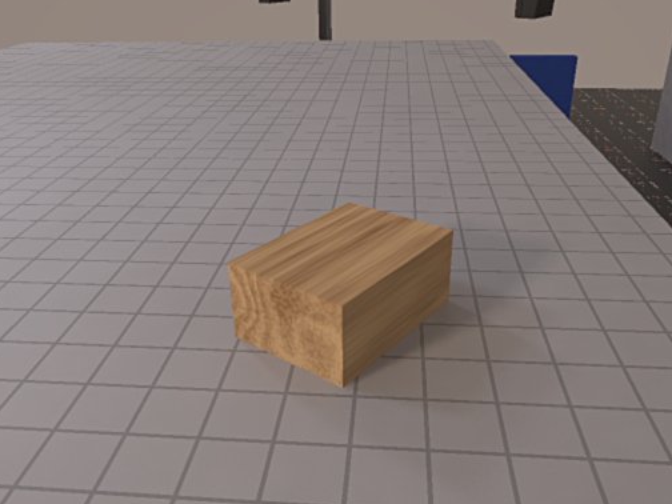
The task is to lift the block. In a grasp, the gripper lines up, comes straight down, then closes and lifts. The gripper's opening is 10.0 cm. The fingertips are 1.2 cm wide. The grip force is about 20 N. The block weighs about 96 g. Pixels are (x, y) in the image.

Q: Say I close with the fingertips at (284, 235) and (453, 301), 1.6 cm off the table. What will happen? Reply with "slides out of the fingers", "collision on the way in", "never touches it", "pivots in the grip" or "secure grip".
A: secure grip
